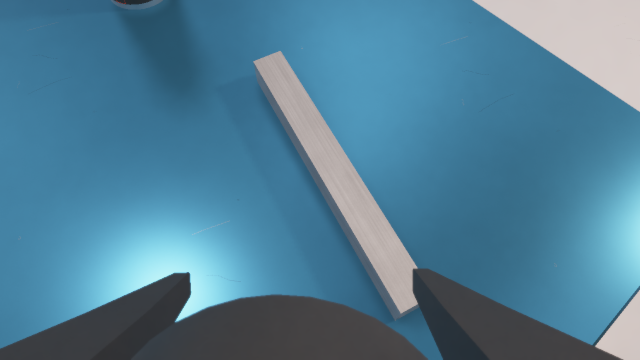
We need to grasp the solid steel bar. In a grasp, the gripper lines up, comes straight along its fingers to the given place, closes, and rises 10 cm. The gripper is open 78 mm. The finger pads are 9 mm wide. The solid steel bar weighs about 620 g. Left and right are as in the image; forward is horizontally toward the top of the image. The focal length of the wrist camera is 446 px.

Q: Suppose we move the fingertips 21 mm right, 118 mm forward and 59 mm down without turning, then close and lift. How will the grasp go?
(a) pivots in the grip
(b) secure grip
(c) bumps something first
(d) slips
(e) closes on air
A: e

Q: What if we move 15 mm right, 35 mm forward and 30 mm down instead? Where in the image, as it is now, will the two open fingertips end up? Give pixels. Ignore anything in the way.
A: (251, 221) and (425, 218)
